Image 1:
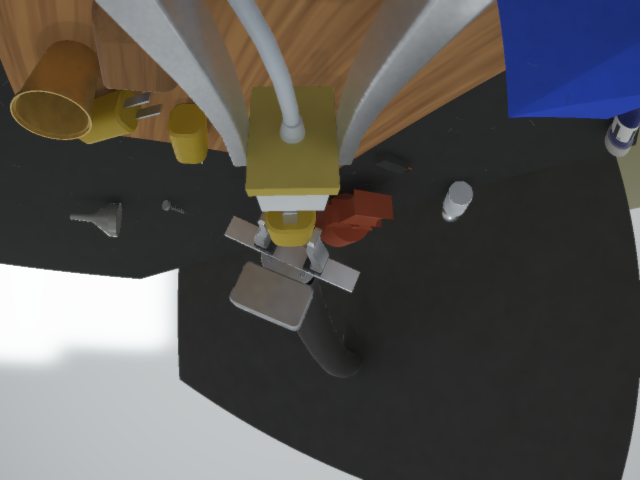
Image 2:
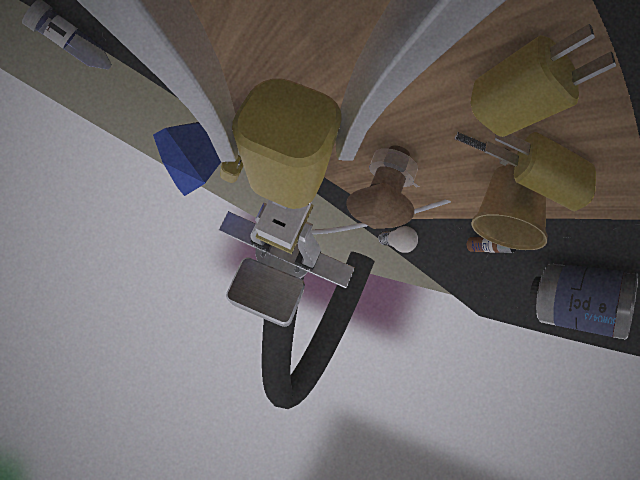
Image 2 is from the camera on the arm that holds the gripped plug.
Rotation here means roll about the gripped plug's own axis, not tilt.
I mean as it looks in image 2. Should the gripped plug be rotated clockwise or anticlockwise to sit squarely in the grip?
Anticlockwise
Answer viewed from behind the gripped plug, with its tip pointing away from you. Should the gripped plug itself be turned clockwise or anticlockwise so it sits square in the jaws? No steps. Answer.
Anticlockwise
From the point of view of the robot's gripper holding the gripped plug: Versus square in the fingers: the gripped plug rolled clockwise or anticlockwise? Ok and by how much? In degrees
26° clockwise
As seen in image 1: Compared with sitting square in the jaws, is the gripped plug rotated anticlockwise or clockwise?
Anticlockwise
